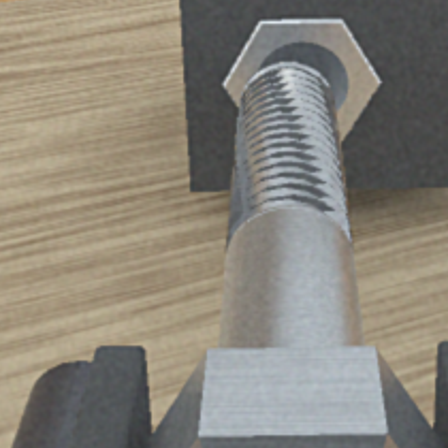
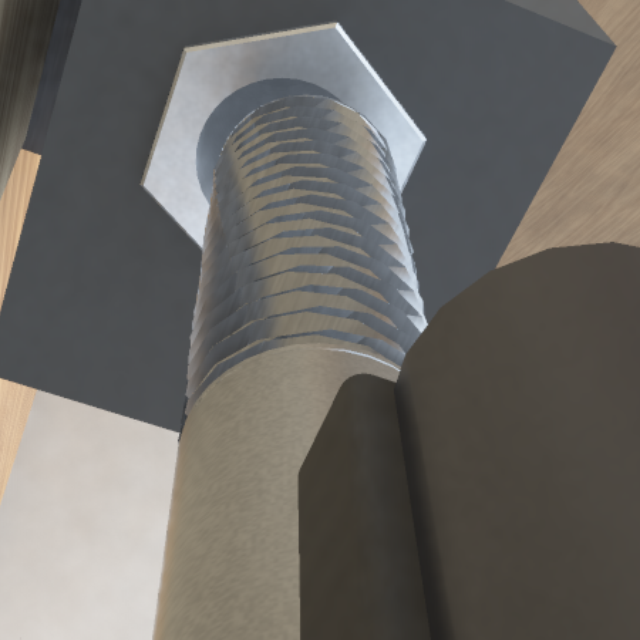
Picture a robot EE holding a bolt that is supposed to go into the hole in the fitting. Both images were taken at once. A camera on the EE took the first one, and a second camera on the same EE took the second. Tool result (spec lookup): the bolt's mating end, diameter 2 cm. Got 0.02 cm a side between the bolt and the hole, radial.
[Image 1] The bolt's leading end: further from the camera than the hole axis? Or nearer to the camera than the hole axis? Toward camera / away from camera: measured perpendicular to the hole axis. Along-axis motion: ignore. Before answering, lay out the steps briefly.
Image 1: tip at [287, 103], hole at [301, 84]
Image 2: tip at [304, 180], hole at [281, 163]
Let g be the gap along the axis, d the offset away from image 1's camera, and s the offset to the right in image 1
s ≈ -3.3 mm
In image 1 it looks 3.6 mm out along the axis: 0.44 g + 0.9 d + 0.02 s = 3.6
In image 2 it looks 1.7 mm out along the axis: 0.37 g - 0.31 d + 0.88 s = 1.7
Solving: g = 11.2 mm, d = -1.4 mm
So: nearer
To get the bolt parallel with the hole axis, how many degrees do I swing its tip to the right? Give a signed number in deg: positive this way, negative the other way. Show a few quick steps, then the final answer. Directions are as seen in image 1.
Tip at [287, 103]
50 mm back along its center line: [289, 255]
If it were straight, that would be at [289, 255]
The difference has a component of 0.0 px to the right
At about 6.57 px/mm, that's 0.0 / 6.57 = 0.0 mm
Its rear end leans asin(0.0 / 50) = 0° that way
So: 0
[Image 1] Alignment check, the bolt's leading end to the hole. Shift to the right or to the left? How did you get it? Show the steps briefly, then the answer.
Tip at [287, 103], hole at [301, 84]
Gap along the axis ≈ 11.4 mm
Pushed straight in, it lands at [286, 79]
Its miss has a component of 15.0 px to the left
Scale that way ≈ 4.58 px/mm
Offset = 15.0 / 4.58 = 3.3 mm
So: right
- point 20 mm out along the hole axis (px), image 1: [304, 130]
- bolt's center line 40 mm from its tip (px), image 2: [311, 376]
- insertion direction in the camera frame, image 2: [0.01, -0.57, 0.82]
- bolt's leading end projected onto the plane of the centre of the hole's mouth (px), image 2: [302, 142]
